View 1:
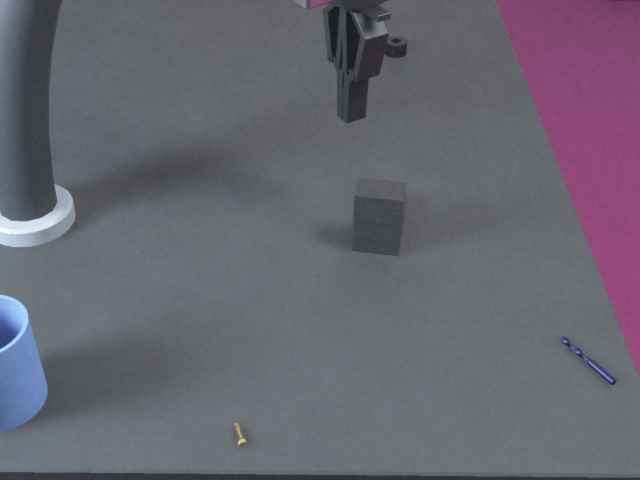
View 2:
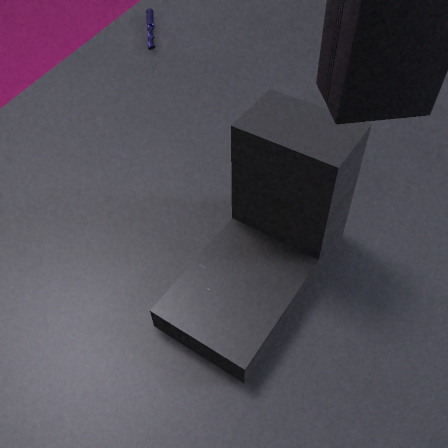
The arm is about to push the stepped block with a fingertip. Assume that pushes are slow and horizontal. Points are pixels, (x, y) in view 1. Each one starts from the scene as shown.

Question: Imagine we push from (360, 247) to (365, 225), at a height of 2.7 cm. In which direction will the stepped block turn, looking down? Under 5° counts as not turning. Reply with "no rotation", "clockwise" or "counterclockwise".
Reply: clockwise

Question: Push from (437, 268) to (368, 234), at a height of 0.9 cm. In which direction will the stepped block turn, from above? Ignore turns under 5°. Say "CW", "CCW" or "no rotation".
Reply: CW

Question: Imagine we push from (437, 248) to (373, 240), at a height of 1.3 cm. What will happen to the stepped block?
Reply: It slides, and turns clockwise by about 45° (seen from above).
